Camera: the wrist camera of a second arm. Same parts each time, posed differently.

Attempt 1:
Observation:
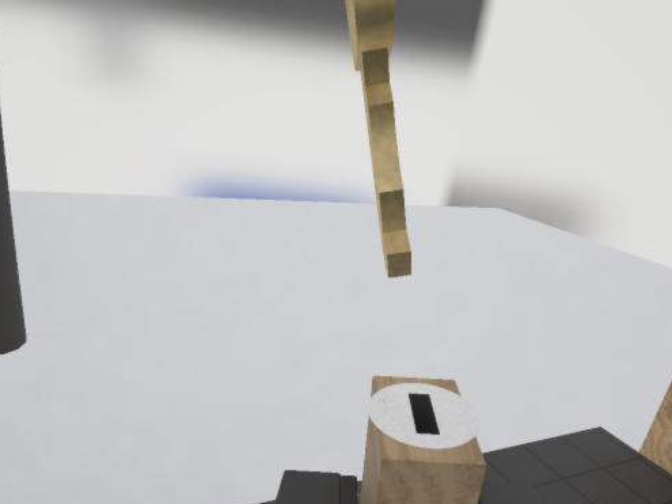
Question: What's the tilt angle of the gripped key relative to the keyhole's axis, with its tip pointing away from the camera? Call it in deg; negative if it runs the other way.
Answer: -11

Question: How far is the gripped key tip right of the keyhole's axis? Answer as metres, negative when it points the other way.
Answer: -0.005

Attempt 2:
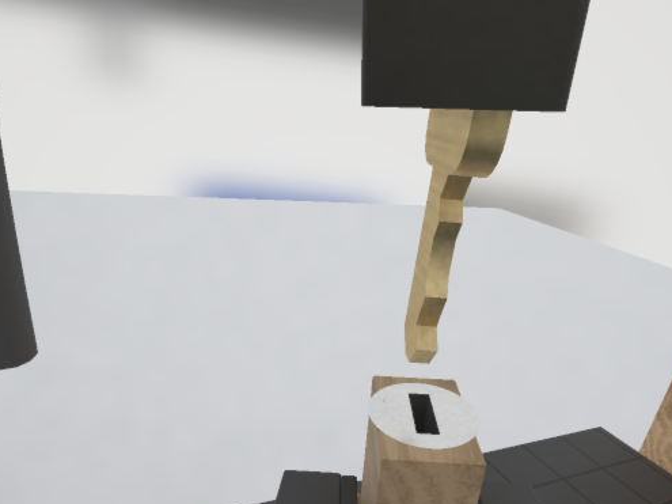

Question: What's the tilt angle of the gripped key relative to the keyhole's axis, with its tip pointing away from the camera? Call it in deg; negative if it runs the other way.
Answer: -4

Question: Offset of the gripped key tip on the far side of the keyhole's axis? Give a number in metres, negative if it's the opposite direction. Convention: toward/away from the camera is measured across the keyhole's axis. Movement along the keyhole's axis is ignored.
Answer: +0.001

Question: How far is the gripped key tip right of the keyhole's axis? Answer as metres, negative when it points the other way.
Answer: -0.002

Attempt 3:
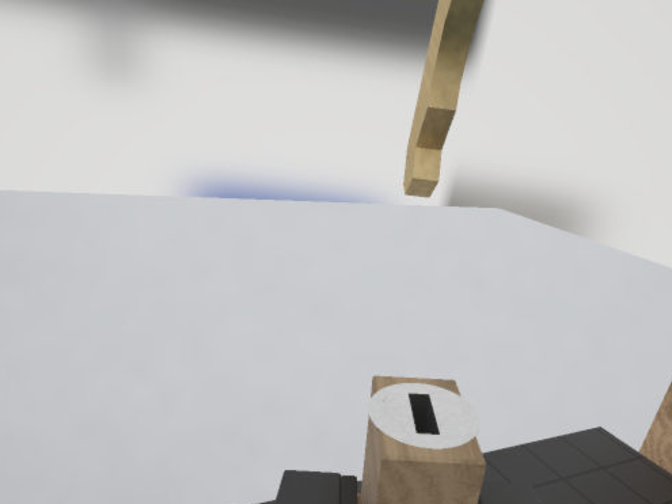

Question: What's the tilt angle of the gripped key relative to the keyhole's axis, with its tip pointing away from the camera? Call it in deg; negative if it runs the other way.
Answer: +12

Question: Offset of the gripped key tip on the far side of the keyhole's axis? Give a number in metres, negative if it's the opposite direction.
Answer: -0.001

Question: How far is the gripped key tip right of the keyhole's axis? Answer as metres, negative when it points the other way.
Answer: -0.004

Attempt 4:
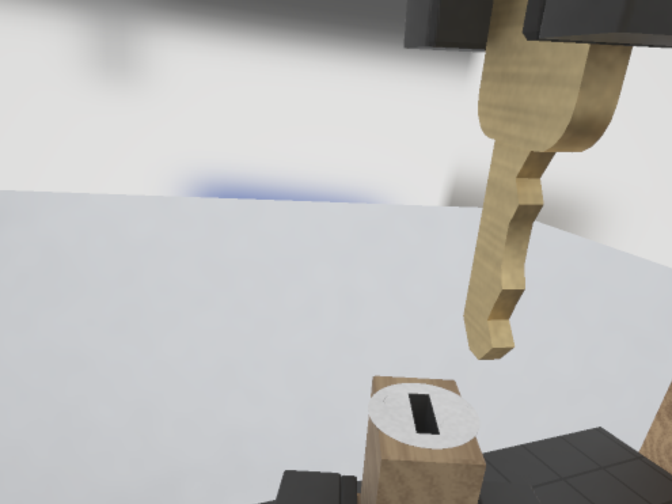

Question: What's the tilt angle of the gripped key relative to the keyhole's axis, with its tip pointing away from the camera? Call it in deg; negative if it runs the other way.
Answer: 0

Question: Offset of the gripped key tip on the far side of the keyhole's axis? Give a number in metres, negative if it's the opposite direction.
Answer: -0.002

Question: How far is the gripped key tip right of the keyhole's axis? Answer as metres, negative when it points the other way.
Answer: +0.006
